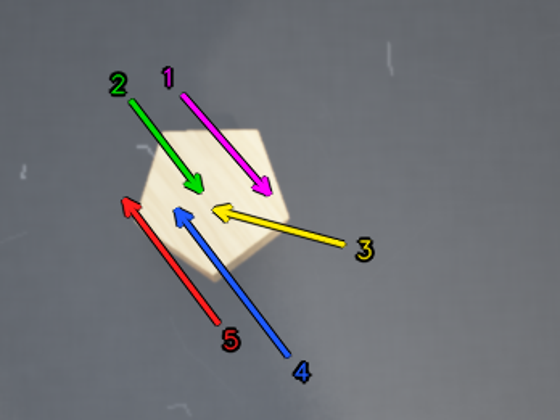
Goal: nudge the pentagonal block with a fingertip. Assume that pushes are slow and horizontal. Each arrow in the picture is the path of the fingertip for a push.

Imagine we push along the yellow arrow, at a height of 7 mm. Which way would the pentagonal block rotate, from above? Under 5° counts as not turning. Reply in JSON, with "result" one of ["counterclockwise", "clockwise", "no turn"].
{"result": "no turn"}
